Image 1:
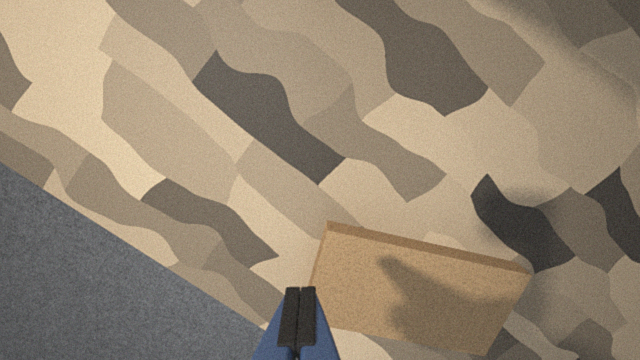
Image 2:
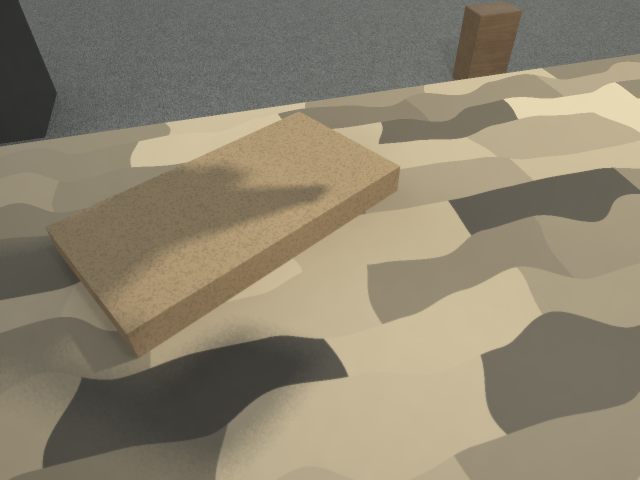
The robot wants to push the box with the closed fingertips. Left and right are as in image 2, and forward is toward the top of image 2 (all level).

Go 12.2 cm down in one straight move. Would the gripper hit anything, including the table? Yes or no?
No
